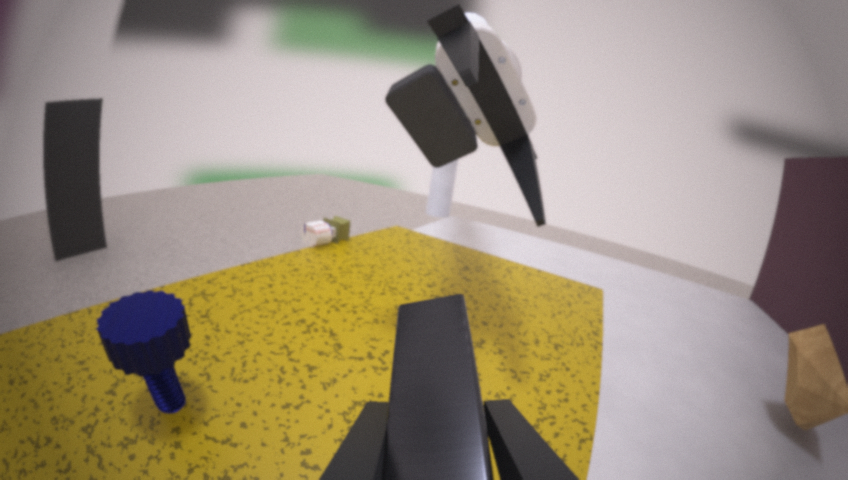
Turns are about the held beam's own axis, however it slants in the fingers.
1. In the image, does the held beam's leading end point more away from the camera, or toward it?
away
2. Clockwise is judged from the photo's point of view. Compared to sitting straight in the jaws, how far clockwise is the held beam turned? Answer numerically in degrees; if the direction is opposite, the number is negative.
-13
